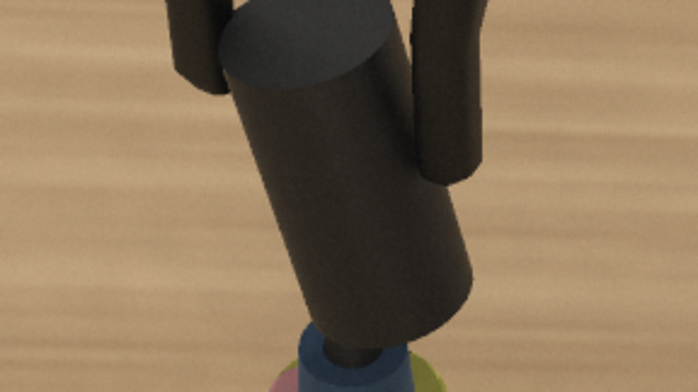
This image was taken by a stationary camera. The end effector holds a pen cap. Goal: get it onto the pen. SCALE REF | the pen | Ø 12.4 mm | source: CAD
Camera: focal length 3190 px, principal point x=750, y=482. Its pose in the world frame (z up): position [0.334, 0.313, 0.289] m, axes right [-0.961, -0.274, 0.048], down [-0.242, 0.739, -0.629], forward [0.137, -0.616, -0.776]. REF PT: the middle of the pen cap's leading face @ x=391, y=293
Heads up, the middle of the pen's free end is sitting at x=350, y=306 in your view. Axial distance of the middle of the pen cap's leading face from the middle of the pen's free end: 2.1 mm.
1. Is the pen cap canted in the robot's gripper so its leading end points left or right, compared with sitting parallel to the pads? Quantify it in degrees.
Right, 14°
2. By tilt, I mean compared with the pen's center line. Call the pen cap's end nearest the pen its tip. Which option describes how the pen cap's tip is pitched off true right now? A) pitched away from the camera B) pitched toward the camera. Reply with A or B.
B
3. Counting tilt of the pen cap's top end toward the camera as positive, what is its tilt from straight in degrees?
-7°
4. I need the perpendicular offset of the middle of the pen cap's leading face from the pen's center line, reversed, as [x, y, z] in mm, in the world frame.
[4.1, 1.2, 0.0]
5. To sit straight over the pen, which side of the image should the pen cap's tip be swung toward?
Left
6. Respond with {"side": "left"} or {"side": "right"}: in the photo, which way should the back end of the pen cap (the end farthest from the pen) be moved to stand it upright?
{"side": "right"}
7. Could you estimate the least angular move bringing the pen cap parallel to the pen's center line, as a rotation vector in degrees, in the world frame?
[-2, -13, 0]
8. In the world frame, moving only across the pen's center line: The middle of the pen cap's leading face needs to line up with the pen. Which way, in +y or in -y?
+y
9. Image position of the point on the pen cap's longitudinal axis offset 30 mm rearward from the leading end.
x=314, y=57
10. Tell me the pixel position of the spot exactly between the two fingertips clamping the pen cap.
x=327, y=125
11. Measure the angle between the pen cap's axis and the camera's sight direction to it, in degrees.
51°
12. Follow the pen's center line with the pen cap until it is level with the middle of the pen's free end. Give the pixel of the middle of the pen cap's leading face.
x=392, y=307
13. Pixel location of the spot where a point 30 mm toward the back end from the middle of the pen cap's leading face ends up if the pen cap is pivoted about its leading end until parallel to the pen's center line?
x=379, y=76
